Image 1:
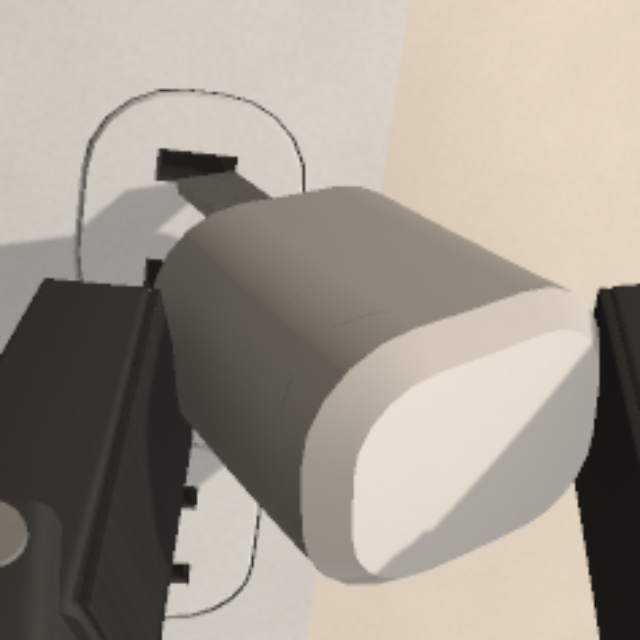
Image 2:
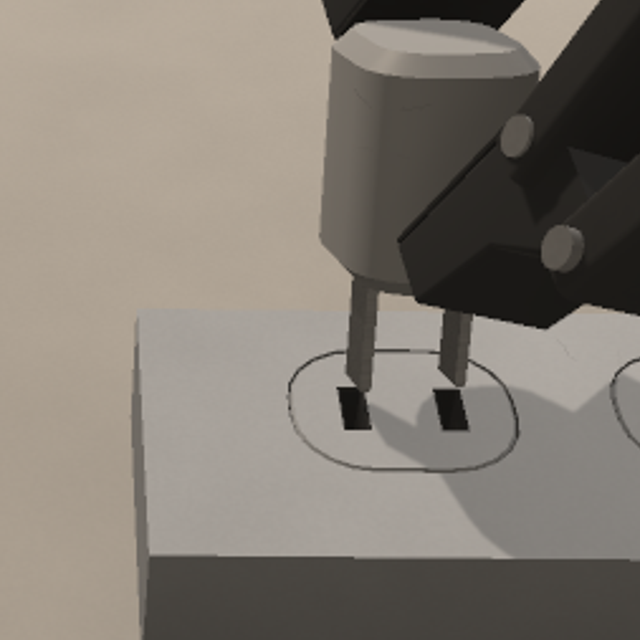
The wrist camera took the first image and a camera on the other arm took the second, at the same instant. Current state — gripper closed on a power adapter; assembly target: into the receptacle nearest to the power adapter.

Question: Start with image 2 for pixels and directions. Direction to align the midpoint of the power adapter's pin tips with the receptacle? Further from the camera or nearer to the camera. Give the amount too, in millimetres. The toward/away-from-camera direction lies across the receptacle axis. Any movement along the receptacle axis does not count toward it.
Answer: Nearer, 1.5 mm
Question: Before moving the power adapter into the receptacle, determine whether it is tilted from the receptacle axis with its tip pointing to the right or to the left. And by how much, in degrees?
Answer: Right, 5°
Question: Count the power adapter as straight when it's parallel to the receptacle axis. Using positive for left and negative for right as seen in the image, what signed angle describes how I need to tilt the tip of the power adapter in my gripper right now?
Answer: 5°
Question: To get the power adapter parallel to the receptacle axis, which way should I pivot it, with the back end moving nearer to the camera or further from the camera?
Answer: Nearer
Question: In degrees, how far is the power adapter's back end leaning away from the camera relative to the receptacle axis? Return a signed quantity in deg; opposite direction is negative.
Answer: 19
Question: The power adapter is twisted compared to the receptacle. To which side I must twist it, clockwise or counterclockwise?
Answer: Clockwise
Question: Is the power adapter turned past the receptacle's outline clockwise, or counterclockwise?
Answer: counterclockwise
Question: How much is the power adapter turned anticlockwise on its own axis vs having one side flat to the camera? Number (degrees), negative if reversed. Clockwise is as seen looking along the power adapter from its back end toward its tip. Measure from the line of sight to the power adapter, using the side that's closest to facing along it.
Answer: 20
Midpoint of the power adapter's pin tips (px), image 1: [206, 236]
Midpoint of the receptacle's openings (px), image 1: [189, 224]
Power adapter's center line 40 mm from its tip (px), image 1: [441, 426]
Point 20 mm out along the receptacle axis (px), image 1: [205, 301]
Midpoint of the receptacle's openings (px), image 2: [402, 408]
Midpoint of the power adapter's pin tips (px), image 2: [404, 382]
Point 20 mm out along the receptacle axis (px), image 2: [425, 288]
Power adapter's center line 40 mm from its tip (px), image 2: [432, 76]
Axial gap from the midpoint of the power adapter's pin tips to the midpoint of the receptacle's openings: 3.3 mm
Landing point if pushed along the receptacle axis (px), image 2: [401, 401]
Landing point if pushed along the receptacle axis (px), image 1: [203, 225]
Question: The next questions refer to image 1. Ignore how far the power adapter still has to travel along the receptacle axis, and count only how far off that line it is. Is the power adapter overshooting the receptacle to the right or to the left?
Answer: right
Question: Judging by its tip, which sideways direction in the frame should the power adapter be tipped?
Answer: Right
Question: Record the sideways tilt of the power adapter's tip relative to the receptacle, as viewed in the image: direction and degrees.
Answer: Left, 18°
